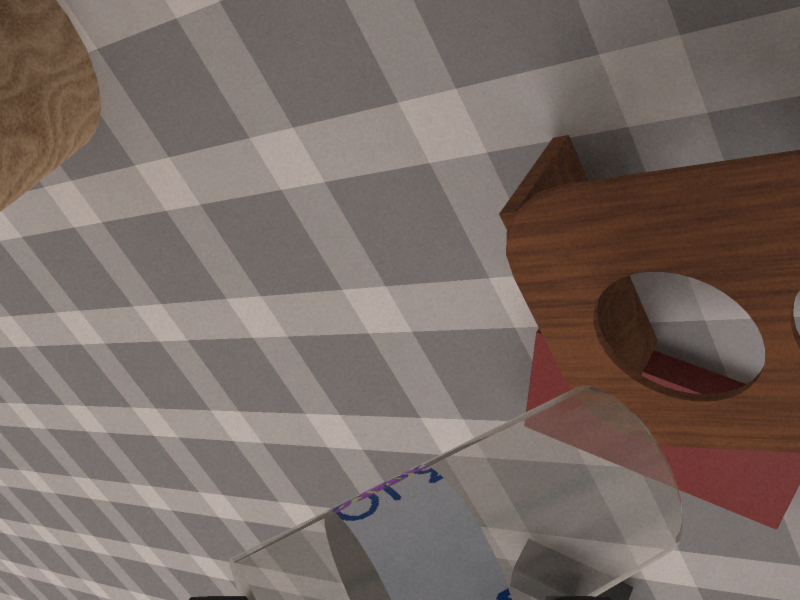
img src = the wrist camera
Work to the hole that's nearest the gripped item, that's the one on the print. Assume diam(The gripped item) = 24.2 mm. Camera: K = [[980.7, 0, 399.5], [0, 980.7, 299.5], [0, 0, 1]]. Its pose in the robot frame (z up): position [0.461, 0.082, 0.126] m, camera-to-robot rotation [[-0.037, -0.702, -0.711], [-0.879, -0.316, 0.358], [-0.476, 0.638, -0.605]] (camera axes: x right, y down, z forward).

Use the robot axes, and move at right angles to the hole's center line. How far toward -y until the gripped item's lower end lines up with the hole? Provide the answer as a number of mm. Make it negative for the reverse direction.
-0.9
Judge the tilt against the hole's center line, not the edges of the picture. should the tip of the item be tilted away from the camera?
yes
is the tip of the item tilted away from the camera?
no
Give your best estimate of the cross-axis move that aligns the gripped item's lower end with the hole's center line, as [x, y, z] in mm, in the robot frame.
[0.3, 0.9, 0.0]
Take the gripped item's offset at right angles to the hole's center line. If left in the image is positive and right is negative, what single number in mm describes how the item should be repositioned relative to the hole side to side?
+0.9 mm
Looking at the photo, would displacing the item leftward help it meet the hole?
Yes
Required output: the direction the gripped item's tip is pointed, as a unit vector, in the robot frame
[-0.01, -0.53, -0.85]
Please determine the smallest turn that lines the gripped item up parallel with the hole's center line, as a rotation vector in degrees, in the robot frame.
[32, 0, 0]
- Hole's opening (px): (675, 339)
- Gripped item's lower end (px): (625, 466)
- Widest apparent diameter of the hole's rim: 179 px
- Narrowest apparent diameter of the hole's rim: 119 px
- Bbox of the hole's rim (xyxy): [593, 271, 764, 401]
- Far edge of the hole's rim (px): (652, 390)
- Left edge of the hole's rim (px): (595, 304)
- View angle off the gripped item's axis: 63°
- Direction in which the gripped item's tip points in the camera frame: [0.87, -0.37, 0.33]
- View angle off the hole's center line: 47°
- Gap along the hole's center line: 24.7 mm
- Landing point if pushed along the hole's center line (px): (681, 342)
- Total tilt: 32°
